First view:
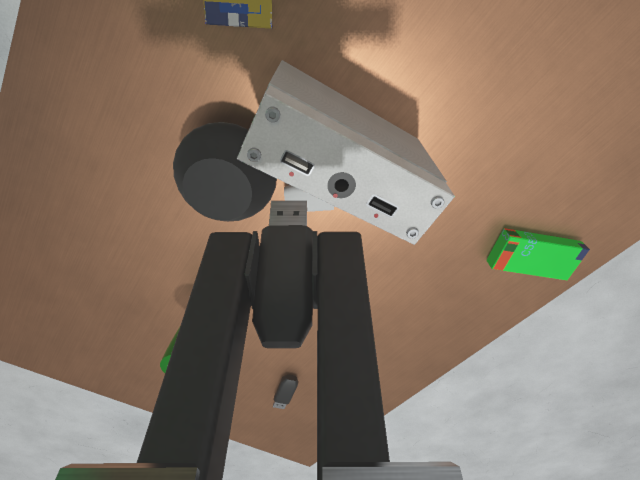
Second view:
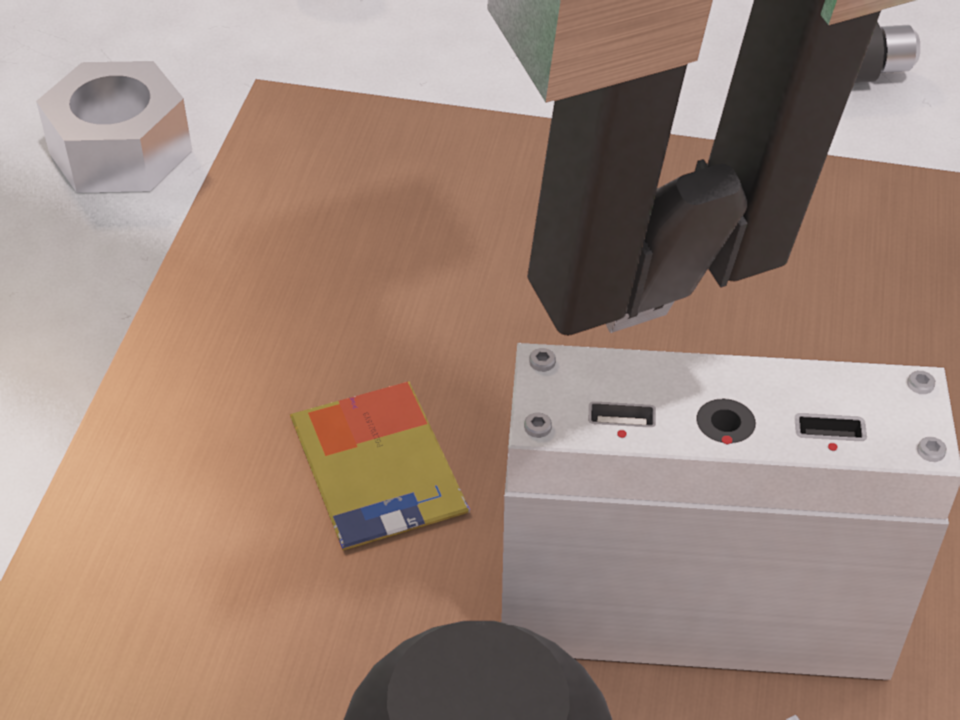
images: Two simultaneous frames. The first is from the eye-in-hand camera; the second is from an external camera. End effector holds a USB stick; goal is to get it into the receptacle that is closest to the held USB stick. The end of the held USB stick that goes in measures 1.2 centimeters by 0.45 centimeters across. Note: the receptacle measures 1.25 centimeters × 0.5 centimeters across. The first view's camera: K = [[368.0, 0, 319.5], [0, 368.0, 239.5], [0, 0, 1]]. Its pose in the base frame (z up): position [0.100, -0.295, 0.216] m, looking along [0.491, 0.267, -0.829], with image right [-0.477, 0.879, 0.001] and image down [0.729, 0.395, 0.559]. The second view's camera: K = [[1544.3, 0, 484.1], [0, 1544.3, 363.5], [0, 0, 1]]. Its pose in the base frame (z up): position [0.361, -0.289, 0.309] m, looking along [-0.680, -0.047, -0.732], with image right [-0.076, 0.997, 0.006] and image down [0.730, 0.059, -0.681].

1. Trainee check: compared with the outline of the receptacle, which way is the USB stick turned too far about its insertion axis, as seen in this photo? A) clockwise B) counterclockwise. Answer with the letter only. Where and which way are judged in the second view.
B
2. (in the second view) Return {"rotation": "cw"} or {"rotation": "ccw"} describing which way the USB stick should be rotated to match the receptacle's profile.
{"rotation": "cw"}
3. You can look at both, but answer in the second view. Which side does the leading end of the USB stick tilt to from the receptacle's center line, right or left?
Left
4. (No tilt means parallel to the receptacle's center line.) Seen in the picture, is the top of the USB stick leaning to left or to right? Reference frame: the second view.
right
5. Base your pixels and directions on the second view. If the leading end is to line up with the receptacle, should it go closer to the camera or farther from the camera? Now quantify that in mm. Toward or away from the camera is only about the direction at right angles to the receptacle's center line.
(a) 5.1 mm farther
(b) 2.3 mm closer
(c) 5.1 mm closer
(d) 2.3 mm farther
d
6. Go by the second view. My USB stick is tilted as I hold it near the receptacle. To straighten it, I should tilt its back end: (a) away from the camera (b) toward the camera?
a
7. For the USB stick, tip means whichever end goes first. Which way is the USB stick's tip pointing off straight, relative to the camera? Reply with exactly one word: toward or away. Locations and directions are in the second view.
away
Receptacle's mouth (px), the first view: (297, 163)
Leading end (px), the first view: (289, 204)
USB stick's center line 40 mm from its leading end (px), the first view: (283, 315)
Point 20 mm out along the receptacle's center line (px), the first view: (294, 184)
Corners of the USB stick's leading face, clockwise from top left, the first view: (270, 199), (306, 199), (307, 208), (272, 208)
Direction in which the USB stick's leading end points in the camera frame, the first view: [0.00, -0.82, 0.57]
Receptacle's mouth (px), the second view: (622, 414)
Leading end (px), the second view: (633, 314)
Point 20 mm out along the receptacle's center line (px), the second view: (629, 345)
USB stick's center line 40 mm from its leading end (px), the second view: (693, 209)
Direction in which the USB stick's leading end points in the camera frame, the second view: [-0.16, 0.39, 0.91]
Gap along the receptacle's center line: 31.0 mm
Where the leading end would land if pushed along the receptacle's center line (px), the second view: (621, 423)
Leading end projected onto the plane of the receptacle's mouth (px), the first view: (294, 167)
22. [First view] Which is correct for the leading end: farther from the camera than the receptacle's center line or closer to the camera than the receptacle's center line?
Farther
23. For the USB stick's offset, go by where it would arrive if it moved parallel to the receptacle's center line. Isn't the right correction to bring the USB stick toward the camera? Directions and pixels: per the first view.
Yes
